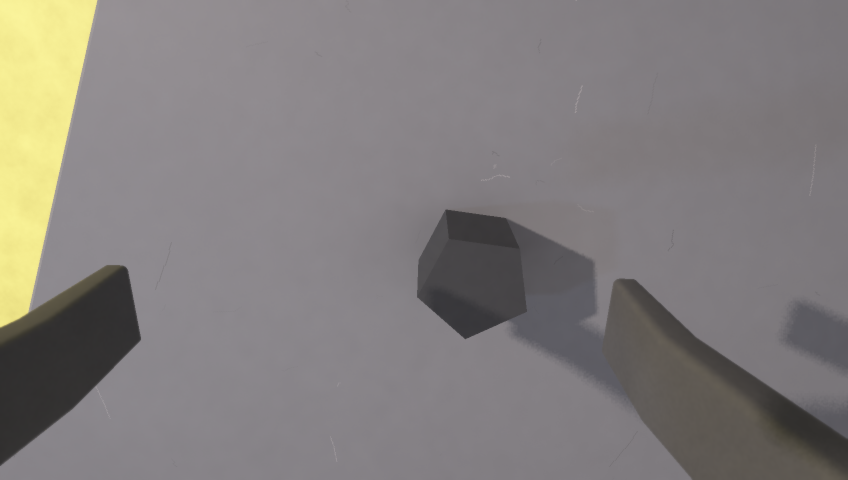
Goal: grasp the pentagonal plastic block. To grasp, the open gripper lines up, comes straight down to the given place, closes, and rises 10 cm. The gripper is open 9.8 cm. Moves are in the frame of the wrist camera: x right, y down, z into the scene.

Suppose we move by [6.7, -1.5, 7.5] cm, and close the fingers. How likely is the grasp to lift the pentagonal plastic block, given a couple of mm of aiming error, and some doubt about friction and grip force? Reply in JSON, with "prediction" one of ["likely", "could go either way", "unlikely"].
{"prediction": "unlikely"}

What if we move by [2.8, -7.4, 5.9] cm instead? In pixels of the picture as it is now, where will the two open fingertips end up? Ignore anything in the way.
[324, 50] and [629, 59]

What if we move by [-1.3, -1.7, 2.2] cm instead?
[130, 225] and [523, 235]

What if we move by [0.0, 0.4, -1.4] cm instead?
[90, 339] and [634, 353]
